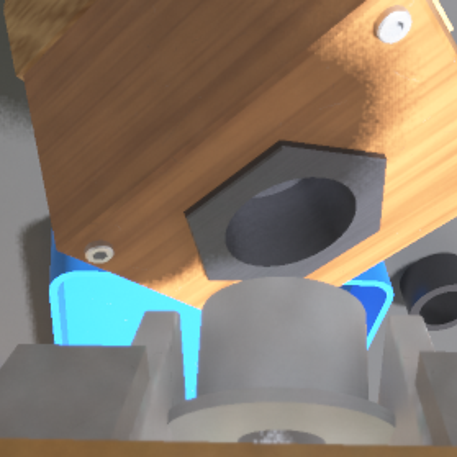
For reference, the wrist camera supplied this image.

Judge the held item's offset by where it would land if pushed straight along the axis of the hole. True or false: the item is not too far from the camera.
True
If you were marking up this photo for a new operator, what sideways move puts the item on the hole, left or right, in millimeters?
Right, 6.8 mm
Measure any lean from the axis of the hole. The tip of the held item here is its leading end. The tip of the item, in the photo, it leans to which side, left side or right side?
right
